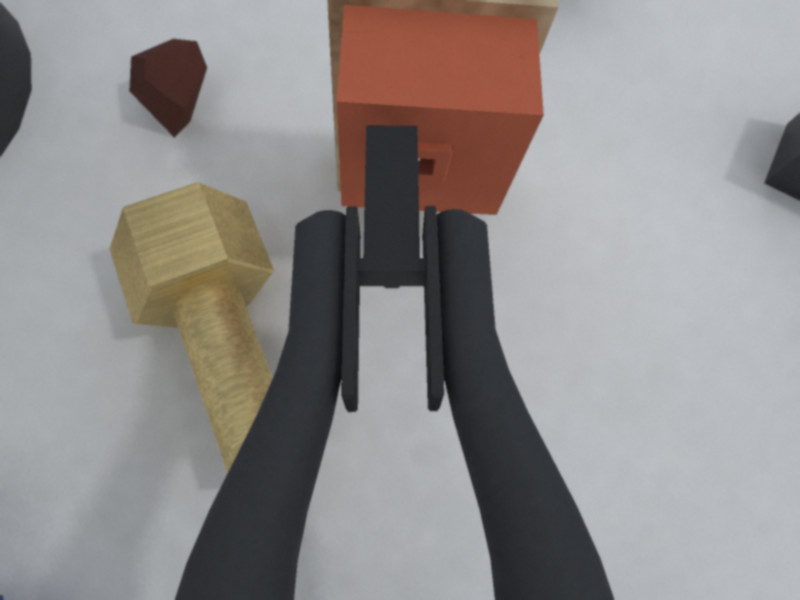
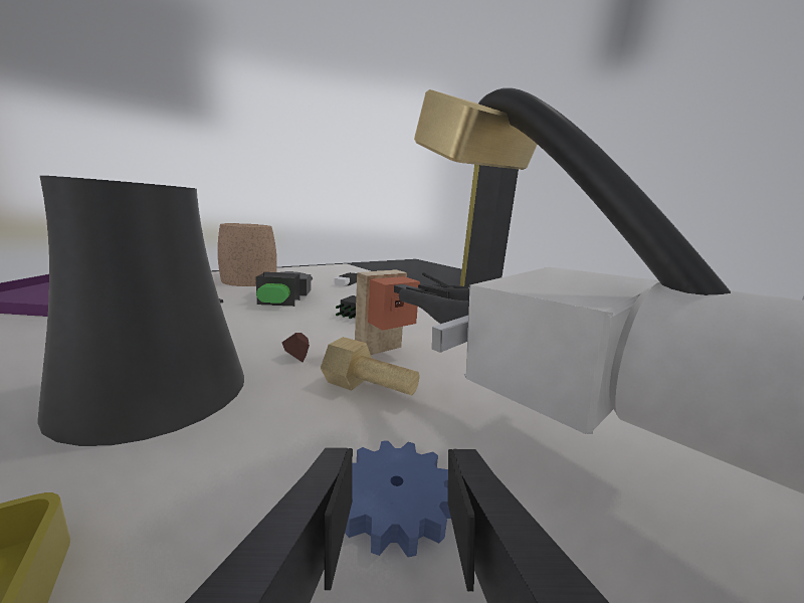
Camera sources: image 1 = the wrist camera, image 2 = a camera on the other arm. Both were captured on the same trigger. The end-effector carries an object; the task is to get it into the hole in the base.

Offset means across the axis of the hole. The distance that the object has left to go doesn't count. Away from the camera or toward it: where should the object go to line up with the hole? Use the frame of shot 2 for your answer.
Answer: Away from it

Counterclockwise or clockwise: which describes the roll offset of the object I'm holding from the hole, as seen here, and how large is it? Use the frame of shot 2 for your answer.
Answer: Counterclockwise, 3°.

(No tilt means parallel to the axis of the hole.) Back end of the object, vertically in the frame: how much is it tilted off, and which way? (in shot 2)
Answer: 3°, up

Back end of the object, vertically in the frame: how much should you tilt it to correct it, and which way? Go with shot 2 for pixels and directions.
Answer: 3°, down
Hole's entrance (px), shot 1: [411, 166]
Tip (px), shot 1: [391, 134]
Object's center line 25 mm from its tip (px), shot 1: [391, 276]
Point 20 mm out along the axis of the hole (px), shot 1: [408, 268]
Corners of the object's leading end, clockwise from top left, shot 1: [366, 123], [417, 124], [416, 143], [367, 143]
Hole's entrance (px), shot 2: [399, 303]
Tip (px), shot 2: [398, 288]
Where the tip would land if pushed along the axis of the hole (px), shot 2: [396, 287]
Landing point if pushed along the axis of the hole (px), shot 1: [392, 121]

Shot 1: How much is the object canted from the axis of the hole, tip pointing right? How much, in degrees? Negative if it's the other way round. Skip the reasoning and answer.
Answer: -2

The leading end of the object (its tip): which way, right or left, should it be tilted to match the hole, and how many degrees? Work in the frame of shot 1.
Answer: Right, 2°
